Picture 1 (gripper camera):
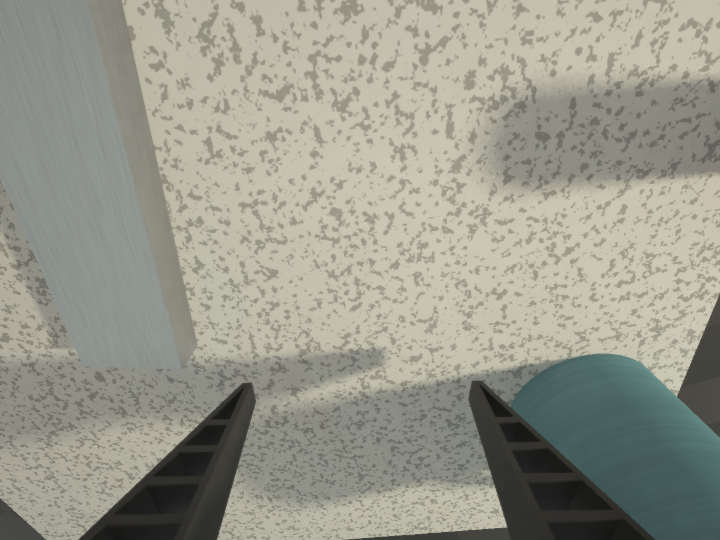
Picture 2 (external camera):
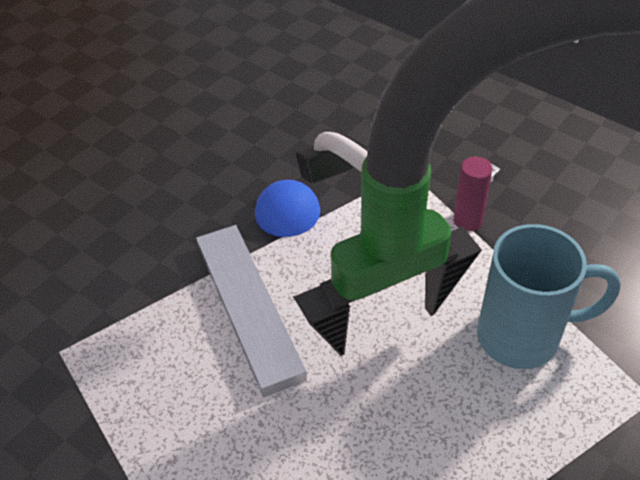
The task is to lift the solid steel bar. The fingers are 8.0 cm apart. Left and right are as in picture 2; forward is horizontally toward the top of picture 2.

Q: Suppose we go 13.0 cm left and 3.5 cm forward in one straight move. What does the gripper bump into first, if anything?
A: Nothing
